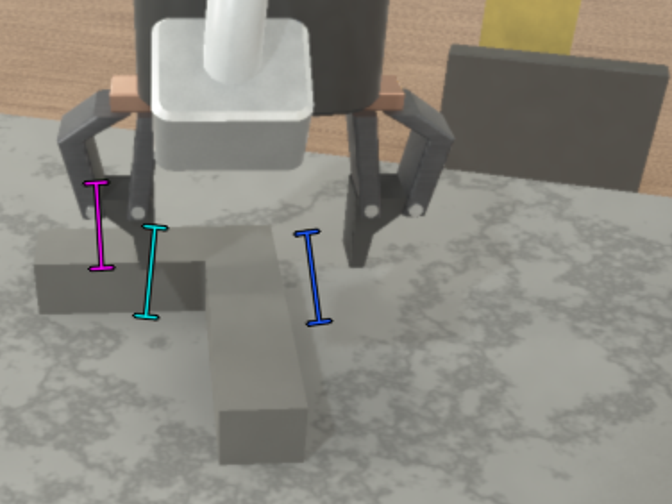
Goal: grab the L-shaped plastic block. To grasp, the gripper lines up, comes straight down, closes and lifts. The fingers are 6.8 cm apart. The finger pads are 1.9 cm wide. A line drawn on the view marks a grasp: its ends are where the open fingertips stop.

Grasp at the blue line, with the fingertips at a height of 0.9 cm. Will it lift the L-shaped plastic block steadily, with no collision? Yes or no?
No
